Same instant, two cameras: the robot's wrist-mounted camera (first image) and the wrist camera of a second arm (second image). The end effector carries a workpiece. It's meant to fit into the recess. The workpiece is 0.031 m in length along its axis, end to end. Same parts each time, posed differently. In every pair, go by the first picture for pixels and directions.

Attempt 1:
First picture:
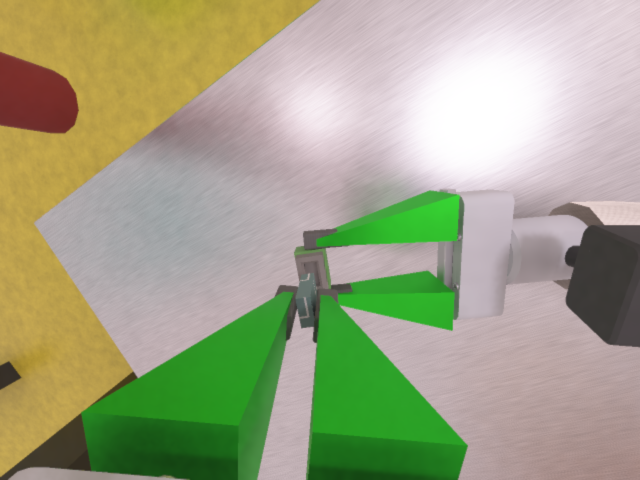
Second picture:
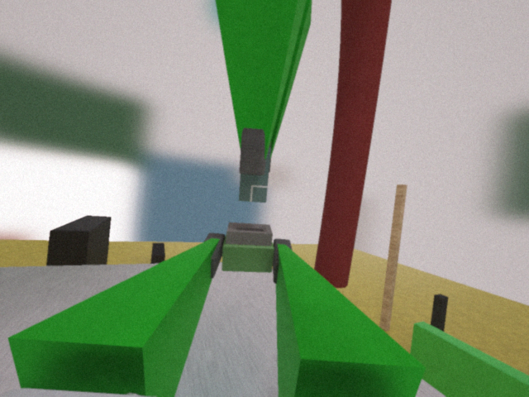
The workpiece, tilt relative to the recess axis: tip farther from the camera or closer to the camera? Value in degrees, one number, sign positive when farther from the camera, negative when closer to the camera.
0
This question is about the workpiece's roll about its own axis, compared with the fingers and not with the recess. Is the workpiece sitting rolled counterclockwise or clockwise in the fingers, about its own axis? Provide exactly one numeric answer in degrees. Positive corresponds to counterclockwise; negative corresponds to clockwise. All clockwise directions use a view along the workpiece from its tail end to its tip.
14
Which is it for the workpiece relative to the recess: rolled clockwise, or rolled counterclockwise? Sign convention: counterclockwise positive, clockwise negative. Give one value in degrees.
0
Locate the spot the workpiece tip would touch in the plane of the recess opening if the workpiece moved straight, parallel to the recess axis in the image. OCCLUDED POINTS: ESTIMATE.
(311, 275)
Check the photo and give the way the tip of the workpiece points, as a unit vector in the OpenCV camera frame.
[0.01, -0.26, 0.97]

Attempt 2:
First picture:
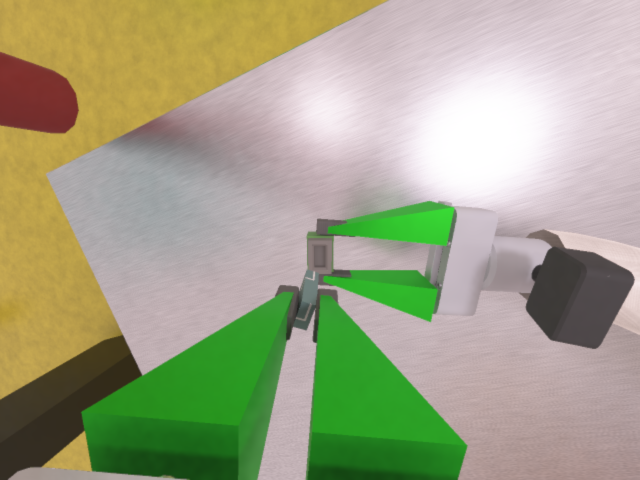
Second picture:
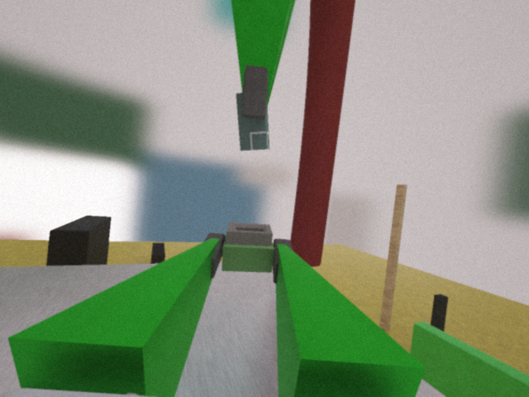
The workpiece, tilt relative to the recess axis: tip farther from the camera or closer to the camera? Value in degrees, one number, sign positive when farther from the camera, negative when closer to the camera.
-8
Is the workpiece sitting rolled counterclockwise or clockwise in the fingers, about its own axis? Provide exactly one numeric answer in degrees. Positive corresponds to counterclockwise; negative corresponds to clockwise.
-14
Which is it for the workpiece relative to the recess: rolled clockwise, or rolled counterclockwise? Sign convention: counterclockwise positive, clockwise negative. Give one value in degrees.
-19
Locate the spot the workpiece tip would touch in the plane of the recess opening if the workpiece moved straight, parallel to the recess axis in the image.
(313, 257)
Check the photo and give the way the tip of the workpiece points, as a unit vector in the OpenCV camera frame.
[0.02, -0.40, 0.92]
